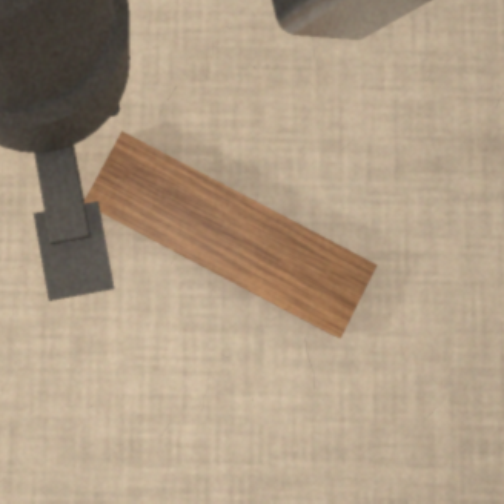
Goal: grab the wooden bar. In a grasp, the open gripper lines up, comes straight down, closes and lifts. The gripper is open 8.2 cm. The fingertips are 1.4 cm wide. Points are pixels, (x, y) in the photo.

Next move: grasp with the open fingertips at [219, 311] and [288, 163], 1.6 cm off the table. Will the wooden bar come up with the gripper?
No.
